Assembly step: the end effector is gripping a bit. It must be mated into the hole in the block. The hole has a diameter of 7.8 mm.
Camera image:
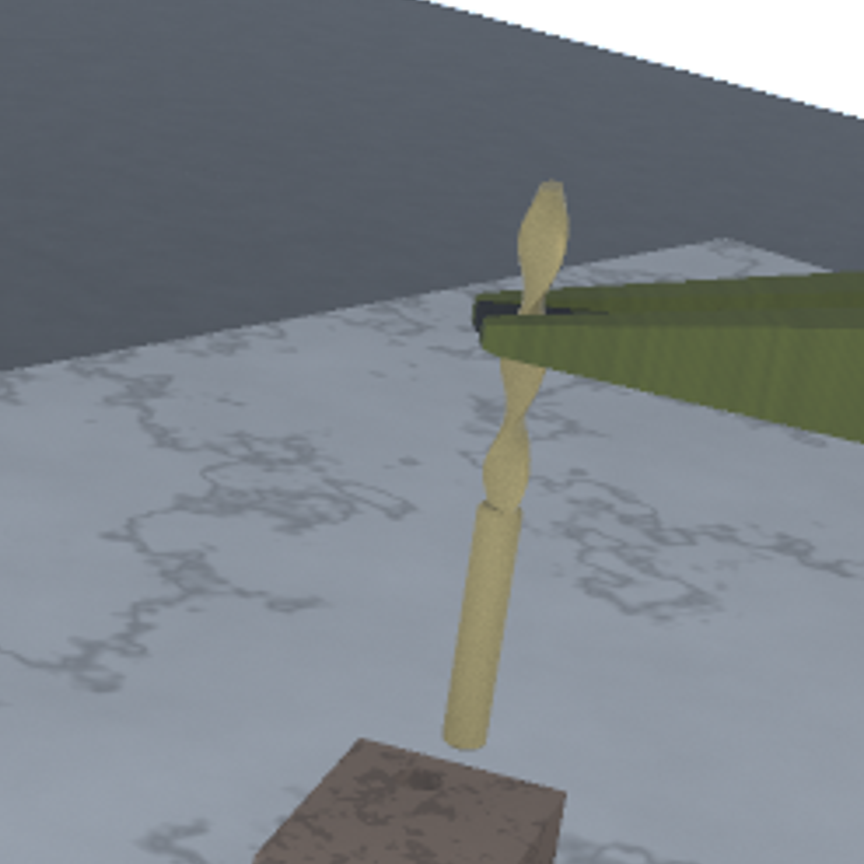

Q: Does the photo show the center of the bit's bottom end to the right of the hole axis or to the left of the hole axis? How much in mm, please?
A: 6 mm right
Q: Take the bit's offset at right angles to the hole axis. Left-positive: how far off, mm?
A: -6 mm
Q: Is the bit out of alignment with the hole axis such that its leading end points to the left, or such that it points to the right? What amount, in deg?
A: 0°
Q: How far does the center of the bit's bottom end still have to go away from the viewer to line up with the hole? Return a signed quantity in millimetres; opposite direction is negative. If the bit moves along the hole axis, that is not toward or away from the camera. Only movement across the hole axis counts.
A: -1
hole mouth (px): [418, 779]
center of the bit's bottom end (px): [463, 742]
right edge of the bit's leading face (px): [481, 745]
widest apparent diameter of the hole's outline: 50 px
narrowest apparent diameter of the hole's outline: 22 px
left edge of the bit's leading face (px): [445, 740]
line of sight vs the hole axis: 64°
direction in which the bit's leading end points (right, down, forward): [-0.10, 0.90, 0.42]
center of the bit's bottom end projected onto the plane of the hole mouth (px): [457, 782]
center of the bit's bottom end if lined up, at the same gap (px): [424, 739]
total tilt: 0°
